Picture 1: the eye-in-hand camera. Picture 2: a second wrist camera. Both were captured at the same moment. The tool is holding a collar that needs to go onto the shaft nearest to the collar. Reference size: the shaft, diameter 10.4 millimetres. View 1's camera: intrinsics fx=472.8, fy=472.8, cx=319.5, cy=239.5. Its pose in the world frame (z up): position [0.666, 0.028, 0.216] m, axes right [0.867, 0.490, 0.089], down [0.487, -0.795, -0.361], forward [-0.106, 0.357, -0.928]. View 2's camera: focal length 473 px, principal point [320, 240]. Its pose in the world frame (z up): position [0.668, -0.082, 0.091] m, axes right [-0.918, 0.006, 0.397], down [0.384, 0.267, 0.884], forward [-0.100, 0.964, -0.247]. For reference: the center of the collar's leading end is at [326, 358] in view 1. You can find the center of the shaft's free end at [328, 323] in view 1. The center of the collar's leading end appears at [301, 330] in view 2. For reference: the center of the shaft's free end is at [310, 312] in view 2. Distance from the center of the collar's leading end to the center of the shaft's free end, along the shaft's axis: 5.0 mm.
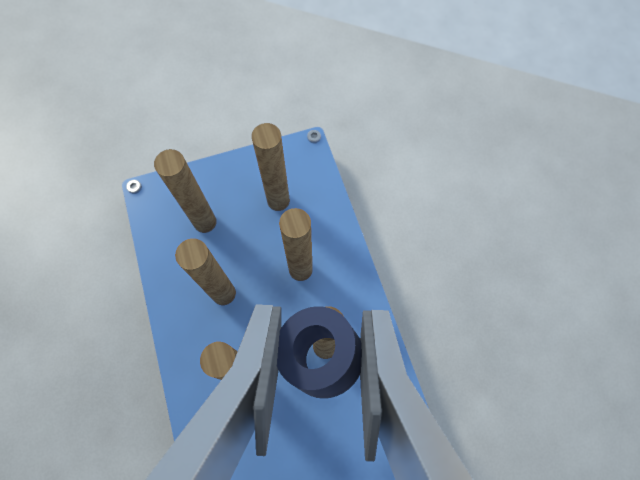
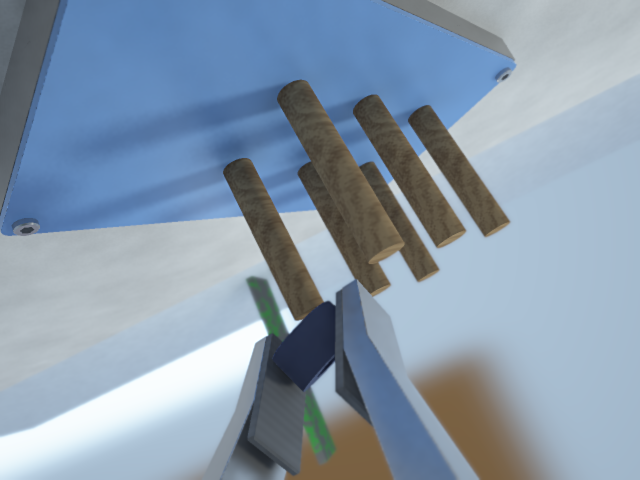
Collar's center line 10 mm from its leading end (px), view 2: [327, 355]
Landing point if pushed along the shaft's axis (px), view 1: [325, 359]

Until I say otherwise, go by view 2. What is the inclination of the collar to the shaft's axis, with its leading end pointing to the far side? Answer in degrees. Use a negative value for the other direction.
0
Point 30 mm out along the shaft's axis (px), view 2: [357, 407]

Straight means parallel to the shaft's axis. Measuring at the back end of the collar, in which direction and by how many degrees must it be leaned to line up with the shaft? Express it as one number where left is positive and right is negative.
+19°

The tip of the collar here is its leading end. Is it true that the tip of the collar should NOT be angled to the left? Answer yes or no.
yes
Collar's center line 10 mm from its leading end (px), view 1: [315, 348]
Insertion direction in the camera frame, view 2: [-0.45, -0.84, 0.30]
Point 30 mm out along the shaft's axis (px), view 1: [331, 302]

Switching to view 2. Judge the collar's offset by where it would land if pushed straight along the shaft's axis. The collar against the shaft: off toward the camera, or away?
toward the camera

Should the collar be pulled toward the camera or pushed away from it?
pushed
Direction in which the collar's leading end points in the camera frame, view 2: [-0.72, -0.65, 0.25]
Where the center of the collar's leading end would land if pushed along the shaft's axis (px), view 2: [293, 314]
